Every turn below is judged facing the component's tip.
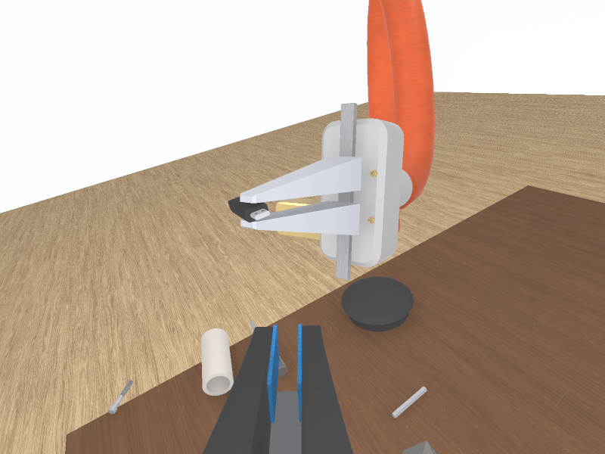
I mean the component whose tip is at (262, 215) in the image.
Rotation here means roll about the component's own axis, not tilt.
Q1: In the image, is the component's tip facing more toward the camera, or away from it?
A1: Toward
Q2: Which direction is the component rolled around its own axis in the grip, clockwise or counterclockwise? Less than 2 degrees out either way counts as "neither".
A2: Counterclockwise
